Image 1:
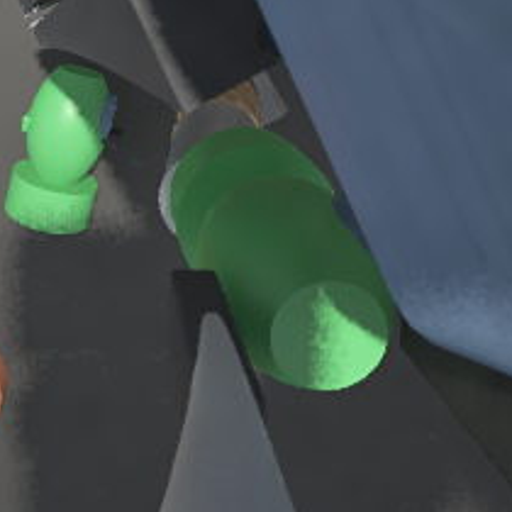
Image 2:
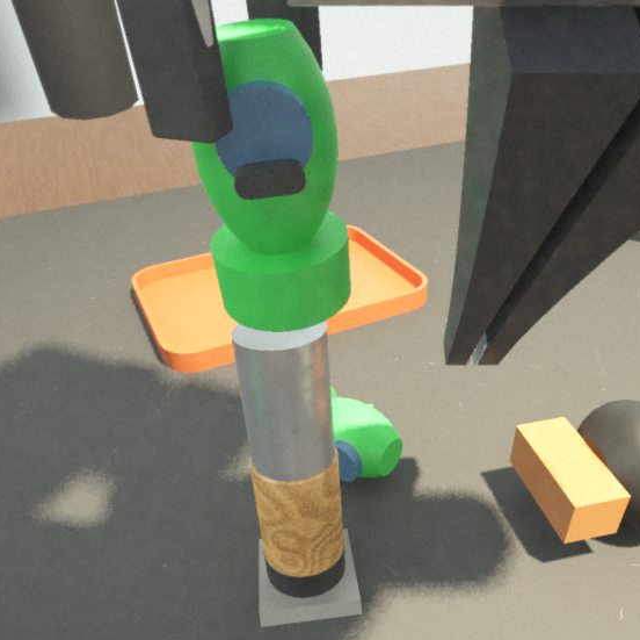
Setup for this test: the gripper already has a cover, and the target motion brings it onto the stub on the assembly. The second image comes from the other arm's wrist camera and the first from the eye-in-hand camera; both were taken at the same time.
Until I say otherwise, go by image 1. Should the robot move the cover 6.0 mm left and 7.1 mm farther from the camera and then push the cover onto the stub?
No. Swing the cover's back end 11 degrees left and 5 degrees farther from the camera, pivoting on its leading end. Then make that move, and slide it straight on.
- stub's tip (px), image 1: (212, 201)
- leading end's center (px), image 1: (241, 196)
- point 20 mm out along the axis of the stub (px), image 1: (209, 243)
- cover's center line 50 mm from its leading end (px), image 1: (321, 325)
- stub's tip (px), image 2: (279, 329)
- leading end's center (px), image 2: (287, 294)
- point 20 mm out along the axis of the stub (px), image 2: (270, 251)
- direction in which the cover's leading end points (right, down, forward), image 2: [0.07, 0.72, 0.69]
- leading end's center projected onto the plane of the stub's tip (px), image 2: (292, 342)
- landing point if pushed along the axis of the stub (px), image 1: (240, 174)
